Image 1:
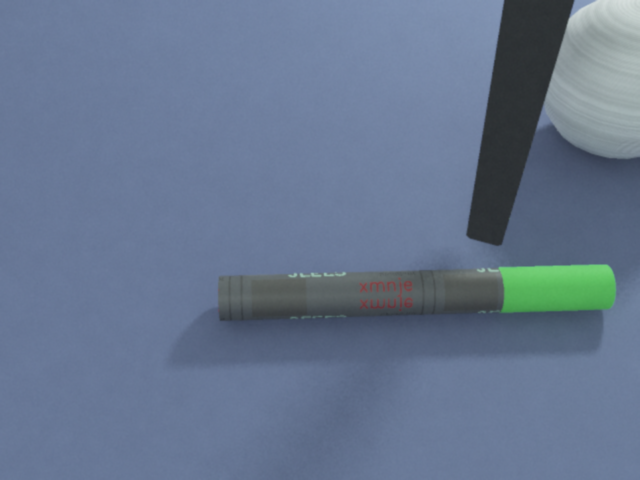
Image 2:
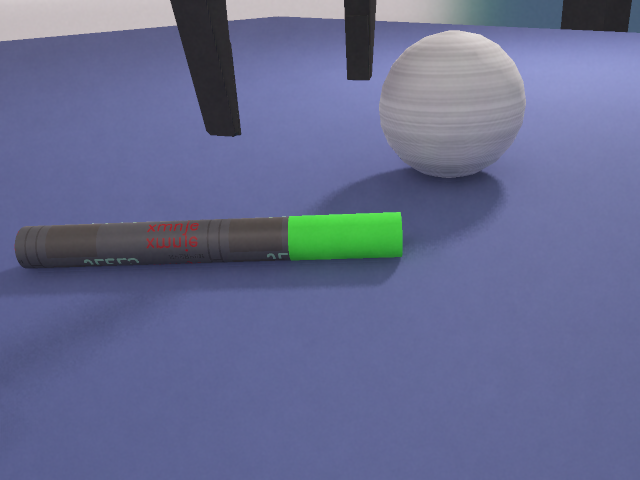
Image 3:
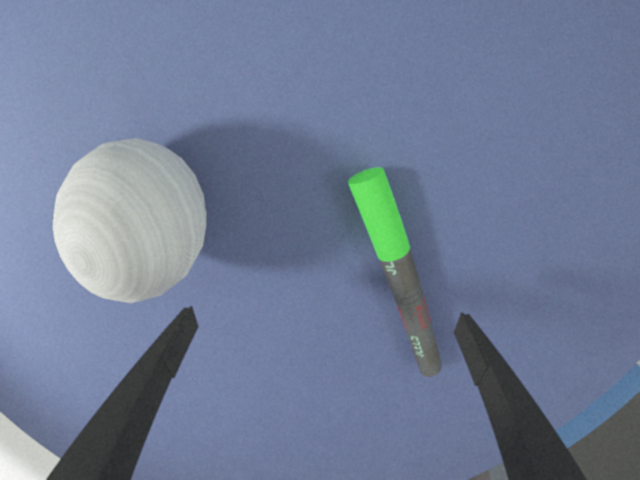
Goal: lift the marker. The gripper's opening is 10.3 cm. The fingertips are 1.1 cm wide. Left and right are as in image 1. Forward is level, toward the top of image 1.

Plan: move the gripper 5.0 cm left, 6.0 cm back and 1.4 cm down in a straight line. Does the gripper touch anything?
No
